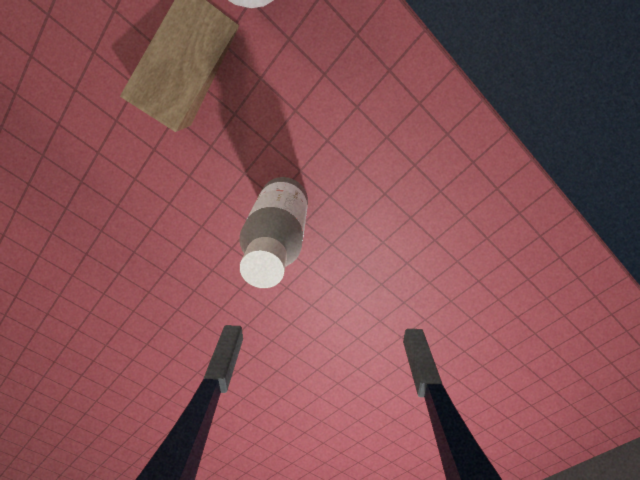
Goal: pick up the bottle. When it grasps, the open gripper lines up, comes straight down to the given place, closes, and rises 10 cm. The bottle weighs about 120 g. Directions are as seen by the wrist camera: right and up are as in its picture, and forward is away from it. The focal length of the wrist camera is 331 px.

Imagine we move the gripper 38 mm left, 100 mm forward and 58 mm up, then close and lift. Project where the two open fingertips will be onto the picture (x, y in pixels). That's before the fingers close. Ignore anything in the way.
(223, 213) and (316, 215)

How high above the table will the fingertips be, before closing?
78 mm

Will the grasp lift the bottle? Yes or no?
No

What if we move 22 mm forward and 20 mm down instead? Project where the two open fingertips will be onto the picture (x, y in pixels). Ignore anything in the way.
(253, 359) and (392, 362)

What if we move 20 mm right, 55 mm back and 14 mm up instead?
(272, 336) and (538, 341)

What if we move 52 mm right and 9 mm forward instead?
(362, 326) and (514, 329)

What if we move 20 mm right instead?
(290, 332) and (452, 335)
